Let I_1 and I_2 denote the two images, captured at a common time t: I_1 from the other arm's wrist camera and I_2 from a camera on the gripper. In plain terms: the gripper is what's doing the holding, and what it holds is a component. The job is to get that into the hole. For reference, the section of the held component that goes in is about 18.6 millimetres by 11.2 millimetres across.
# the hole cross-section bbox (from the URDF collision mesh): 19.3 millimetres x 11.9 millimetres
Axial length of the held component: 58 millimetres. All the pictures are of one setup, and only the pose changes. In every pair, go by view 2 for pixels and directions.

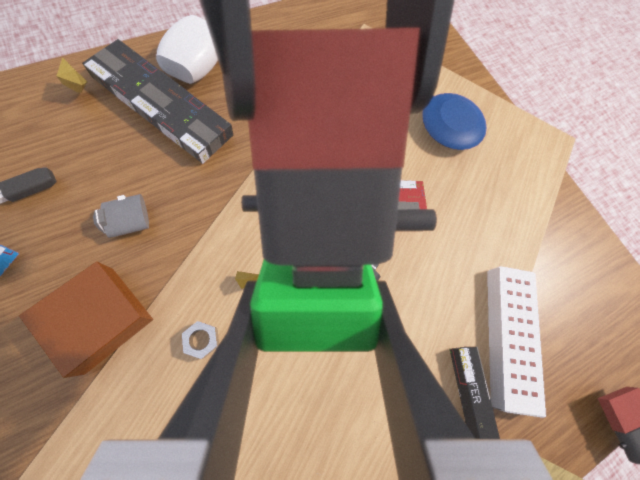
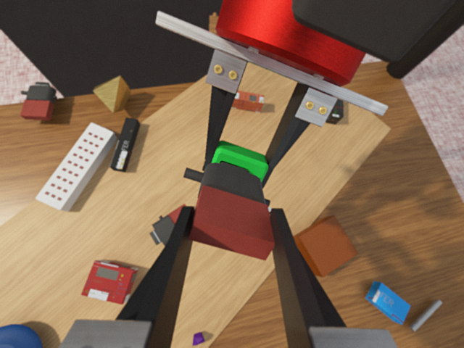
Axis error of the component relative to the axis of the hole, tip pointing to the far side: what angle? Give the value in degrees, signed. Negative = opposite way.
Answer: 0

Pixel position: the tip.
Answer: (232, 173)

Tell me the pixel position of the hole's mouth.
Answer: (232, 173)

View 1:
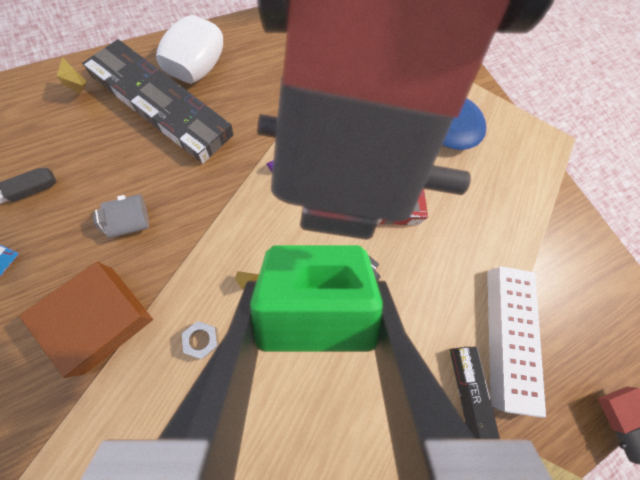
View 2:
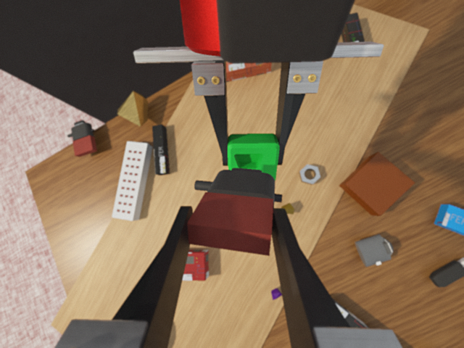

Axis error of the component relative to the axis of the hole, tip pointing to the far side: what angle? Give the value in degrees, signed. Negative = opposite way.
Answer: 13

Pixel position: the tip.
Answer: (246, 176)

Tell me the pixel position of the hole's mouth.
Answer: (248, 161)

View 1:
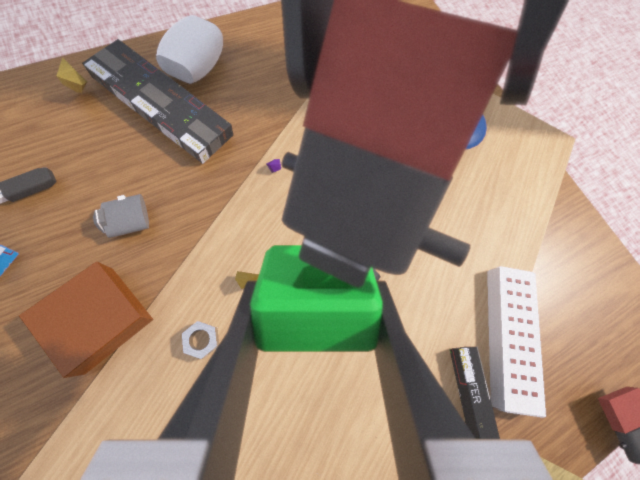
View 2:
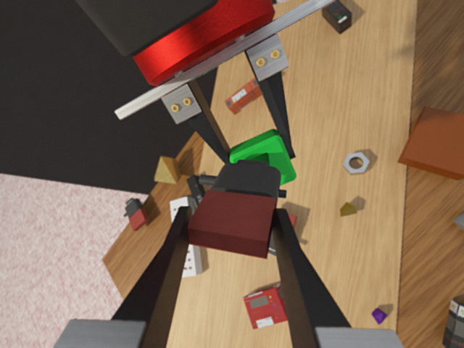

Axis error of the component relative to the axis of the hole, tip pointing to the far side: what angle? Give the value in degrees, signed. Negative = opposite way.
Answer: -4

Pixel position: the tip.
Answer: (253, 167)

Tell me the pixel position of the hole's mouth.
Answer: (256, 165)

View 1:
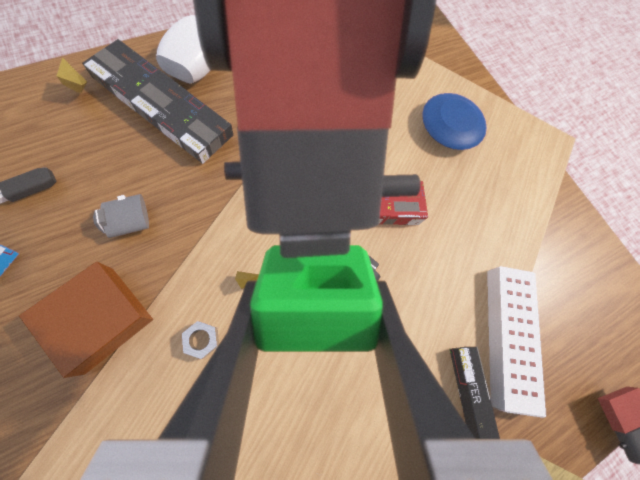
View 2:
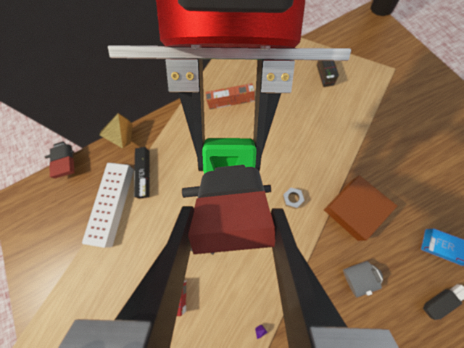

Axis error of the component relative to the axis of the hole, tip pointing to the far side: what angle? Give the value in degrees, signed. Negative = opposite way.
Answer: 0

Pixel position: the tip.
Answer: (230, 173)

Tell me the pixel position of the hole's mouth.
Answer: (224, 164)
